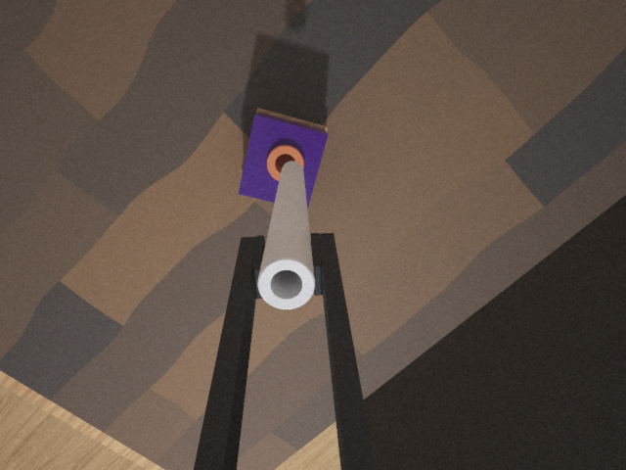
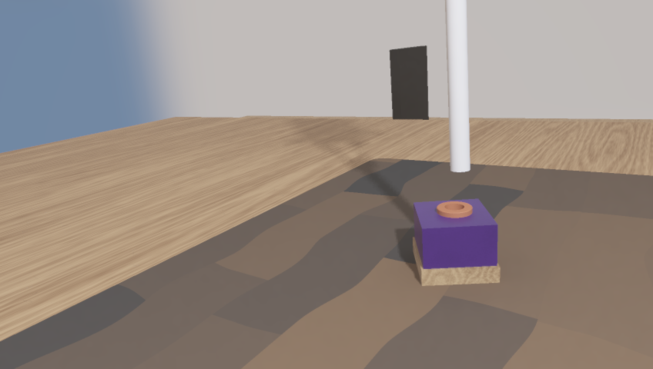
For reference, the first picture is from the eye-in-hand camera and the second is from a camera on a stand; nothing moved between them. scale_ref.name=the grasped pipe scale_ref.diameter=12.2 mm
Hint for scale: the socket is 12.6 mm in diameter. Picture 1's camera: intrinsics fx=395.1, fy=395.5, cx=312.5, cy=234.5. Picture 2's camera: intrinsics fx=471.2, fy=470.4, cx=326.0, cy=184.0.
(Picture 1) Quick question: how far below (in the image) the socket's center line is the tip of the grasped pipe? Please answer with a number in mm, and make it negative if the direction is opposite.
-0.3
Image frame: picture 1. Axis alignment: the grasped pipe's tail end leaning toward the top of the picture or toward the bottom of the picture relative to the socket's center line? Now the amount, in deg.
Up, 2°
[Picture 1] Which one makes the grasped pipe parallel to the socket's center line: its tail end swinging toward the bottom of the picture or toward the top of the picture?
Down
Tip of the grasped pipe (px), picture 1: [292, 172]
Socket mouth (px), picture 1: [285, 164]
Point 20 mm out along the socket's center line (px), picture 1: [284, 171]
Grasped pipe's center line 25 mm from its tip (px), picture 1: [292, 181]
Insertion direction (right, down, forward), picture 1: [-0.04, -0.36, 0.93]
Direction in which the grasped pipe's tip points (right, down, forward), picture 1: [-0.04, -0.32, 0.95]
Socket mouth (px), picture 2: [454, 206]
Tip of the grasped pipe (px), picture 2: [460, 169]
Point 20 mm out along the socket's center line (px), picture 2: [454, 177]
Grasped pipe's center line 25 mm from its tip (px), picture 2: [459, 131]
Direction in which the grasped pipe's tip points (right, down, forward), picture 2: [0.10, 0.96, 0.24]
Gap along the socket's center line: 24.5 mm
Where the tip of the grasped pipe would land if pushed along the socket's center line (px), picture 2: [460, 205]
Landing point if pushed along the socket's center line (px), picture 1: [292, 163]
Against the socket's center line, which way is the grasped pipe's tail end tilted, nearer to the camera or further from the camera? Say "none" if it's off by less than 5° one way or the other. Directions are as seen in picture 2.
none
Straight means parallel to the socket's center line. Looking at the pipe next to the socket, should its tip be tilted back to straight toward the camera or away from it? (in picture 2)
Its tip should be tilted back away from the camera.
